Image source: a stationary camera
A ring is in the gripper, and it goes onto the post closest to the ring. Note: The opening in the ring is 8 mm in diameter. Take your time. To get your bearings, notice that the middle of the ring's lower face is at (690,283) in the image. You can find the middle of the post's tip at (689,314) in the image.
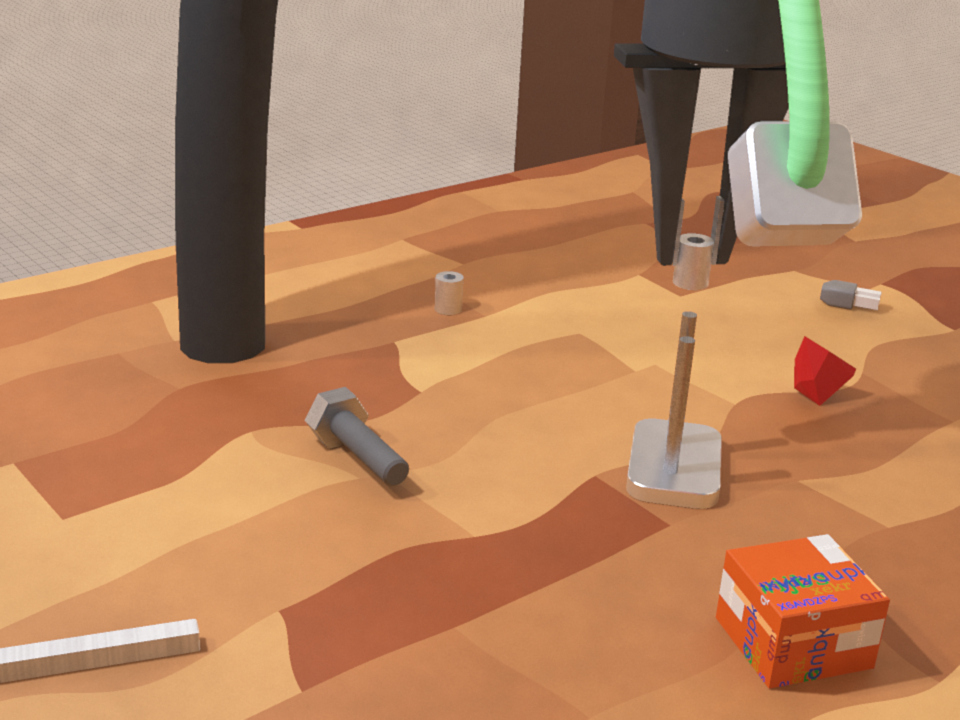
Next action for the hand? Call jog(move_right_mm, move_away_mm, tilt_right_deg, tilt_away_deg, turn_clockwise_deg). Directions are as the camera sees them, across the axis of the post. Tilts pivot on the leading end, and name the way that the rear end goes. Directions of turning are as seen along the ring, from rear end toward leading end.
jog(1.5, -3.7, 0, 0, 0)
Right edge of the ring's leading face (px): (708,285)
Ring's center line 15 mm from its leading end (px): (694,253)
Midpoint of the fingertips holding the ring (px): (692,263)
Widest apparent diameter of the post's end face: 15 px
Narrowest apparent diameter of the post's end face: 6 px
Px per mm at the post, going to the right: 2.2
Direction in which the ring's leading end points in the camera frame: [-0.05, 0.89, 0.45]
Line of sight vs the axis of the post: 66.1°
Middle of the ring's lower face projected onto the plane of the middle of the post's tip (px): (686,310)
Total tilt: 0.0°
